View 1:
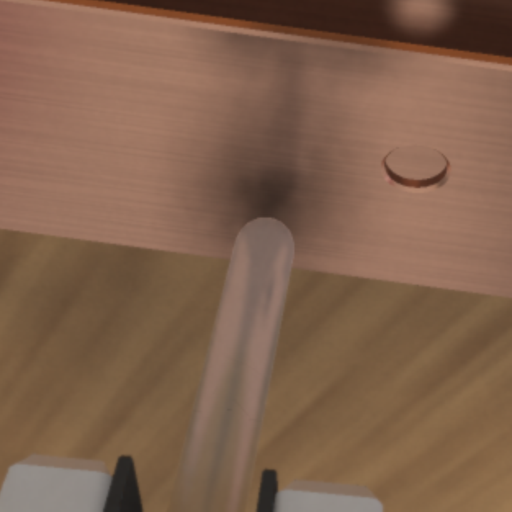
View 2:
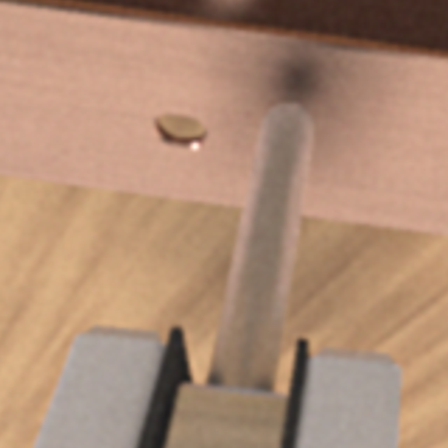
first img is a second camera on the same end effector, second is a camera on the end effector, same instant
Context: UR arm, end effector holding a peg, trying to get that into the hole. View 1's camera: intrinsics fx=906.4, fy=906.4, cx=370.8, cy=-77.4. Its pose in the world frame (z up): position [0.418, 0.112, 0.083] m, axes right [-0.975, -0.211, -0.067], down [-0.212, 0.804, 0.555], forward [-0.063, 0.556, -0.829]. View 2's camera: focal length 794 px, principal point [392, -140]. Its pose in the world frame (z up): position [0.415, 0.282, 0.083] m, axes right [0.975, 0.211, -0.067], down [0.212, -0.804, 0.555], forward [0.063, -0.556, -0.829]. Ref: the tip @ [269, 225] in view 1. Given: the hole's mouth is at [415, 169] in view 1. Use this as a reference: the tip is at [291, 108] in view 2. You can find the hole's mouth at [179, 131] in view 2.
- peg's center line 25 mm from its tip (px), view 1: [219, 450]
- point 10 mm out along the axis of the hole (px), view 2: [156, 198]
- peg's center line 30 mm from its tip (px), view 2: [243, 369]
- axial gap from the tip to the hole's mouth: 1.9 mm
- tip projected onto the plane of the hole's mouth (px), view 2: [293, 97]
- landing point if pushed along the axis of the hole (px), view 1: [272, 211]
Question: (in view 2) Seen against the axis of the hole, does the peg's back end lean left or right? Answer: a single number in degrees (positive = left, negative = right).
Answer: -1
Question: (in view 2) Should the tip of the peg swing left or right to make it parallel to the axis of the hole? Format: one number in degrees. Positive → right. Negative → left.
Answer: 1
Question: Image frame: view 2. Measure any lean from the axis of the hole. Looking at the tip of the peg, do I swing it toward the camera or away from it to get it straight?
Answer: Away
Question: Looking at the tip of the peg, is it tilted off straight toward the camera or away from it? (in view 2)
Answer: Toward
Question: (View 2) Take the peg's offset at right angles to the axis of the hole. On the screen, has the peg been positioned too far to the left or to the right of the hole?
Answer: It has been positioned too far to the right.
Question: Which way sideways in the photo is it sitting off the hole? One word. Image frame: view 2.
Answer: right
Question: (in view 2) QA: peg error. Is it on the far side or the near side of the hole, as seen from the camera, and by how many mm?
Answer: Near side, 12.5 mm
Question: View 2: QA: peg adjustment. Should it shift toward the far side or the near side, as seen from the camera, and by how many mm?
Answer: Far side, 12.5 mm
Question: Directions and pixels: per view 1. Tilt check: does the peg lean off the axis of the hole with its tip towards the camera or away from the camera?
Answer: away
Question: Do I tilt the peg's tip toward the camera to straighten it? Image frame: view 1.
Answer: Yes.
